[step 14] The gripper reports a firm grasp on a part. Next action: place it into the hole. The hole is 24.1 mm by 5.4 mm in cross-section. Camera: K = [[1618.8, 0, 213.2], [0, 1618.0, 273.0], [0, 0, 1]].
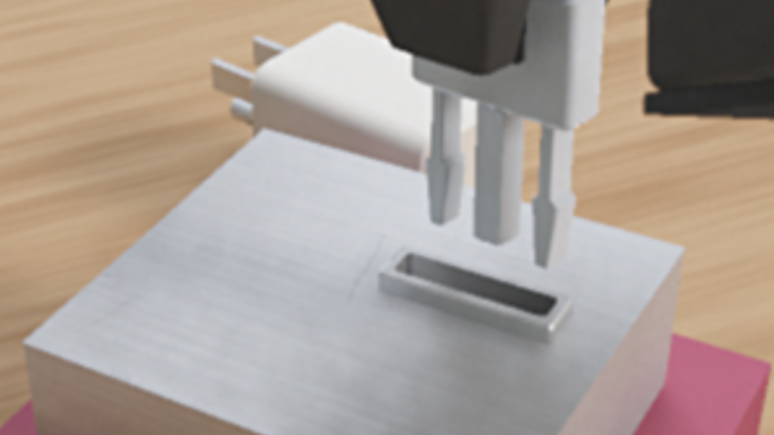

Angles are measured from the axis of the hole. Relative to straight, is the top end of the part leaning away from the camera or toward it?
It leans 6 degrees away from the camera.

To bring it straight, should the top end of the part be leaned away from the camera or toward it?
Lean it 6 degrees toward the camera.

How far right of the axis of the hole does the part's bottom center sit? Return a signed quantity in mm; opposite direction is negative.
2.6

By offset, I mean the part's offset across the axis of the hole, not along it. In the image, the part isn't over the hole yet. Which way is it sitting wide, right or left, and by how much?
Right, 2.6 mm

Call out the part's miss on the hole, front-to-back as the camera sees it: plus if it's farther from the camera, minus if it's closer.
-2.4 mm

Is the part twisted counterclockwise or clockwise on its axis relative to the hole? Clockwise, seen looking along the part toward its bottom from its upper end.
clockwise

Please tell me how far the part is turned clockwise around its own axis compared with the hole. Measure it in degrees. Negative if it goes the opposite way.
15

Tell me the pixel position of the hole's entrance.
(474, 283)

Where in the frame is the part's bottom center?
(496, 239)

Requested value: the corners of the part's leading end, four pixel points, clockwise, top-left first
(428, 221), (448, 210), (567, 257), (546, 269)

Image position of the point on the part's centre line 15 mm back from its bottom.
(499, 141)

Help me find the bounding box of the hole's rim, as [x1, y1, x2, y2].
[391, 251, 560, 318]

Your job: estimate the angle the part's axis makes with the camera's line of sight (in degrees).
62

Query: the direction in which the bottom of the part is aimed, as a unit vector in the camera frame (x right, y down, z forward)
[0.06, 0.87, 0.49]

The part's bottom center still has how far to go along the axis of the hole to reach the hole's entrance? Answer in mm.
9.7 mm

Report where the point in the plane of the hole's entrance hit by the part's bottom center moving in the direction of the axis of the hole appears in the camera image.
(492, 295)
